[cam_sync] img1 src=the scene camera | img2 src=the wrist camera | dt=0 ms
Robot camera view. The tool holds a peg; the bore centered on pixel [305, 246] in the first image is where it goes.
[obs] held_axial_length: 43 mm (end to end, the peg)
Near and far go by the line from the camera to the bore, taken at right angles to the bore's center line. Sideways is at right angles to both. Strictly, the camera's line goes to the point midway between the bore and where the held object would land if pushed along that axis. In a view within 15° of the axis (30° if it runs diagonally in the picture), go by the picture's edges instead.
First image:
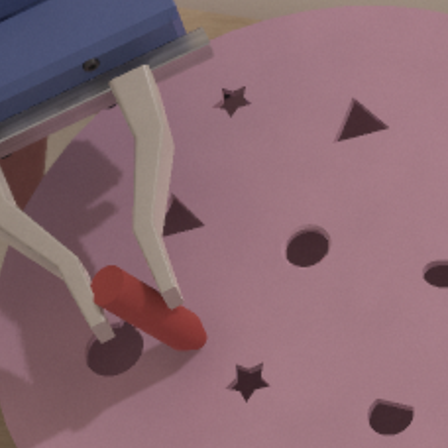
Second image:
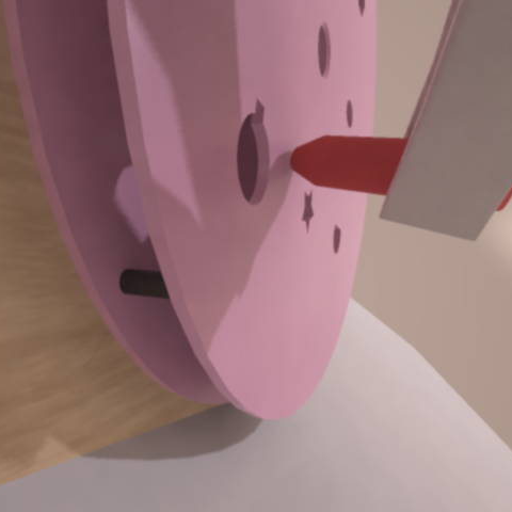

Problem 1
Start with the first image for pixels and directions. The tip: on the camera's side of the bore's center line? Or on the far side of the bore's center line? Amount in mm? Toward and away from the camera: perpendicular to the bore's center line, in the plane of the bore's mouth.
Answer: 15 mm to the camera's side

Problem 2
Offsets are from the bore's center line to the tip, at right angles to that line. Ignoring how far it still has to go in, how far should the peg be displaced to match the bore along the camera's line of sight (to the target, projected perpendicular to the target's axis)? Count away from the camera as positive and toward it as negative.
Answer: +15 mm

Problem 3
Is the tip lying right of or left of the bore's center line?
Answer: Left

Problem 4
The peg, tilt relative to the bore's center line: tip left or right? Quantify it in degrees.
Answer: 21° right

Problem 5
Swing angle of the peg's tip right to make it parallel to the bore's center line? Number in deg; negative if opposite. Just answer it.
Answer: -21
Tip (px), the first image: (198, 339)
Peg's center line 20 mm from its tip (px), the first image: (157, 315)
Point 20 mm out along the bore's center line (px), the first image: (289, 206)
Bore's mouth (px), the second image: (324, 51)
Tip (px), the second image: (297, 159)
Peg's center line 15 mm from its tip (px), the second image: (355, 164)
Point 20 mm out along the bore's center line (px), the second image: (404, 34)
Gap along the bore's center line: 1 mm
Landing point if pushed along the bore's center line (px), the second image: (292, 159)
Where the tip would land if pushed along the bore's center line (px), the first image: (199, 341)
